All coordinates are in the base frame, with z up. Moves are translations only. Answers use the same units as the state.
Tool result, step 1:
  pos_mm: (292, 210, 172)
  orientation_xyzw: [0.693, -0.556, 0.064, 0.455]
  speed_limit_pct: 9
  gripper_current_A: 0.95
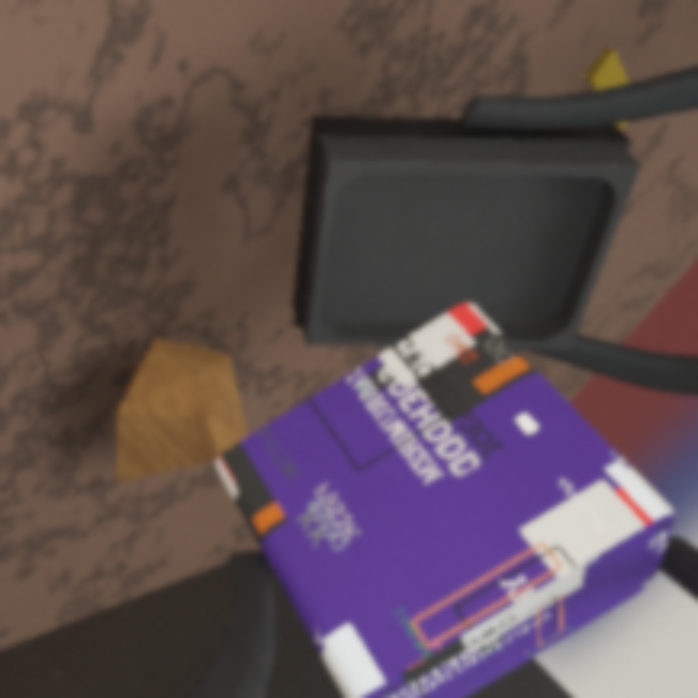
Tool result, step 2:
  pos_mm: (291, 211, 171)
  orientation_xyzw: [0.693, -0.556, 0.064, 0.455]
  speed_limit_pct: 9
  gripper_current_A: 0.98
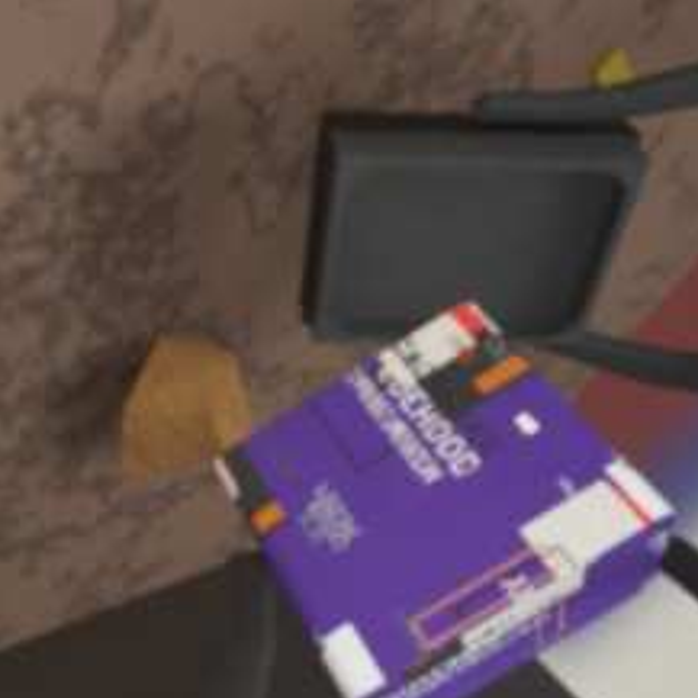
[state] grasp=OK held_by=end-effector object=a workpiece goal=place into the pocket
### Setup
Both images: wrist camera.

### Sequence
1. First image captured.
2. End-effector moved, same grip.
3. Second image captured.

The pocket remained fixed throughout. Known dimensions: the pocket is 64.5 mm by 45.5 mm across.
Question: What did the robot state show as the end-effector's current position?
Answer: (291, 211, 171)

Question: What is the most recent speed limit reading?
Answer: 9%

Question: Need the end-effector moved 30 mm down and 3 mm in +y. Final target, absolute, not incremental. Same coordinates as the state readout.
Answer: (291, 214, 141)
